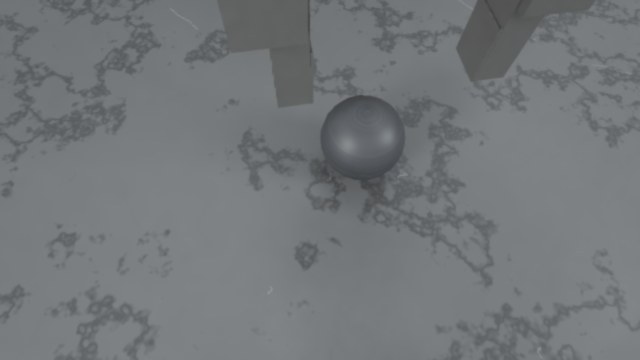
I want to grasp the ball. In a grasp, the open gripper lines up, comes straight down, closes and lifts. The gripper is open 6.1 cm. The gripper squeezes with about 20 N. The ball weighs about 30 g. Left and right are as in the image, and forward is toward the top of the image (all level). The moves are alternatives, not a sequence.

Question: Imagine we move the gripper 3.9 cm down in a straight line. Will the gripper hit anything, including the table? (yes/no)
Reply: no

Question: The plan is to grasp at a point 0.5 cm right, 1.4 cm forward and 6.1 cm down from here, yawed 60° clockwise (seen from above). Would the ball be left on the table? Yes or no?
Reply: No
